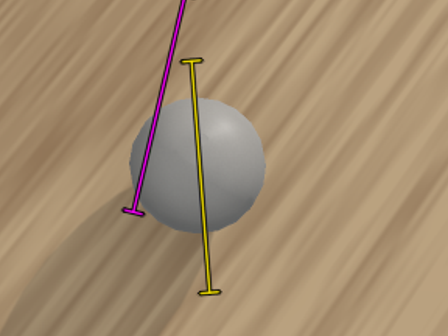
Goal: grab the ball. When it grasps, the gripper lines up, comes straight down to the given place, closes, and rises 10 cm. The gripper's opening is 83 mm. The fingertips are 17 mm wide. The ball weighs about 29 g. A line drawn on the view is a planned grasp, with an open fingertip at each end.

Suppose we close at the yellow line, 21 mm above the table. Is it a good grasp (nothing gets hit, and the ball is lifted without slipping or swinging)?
Yes
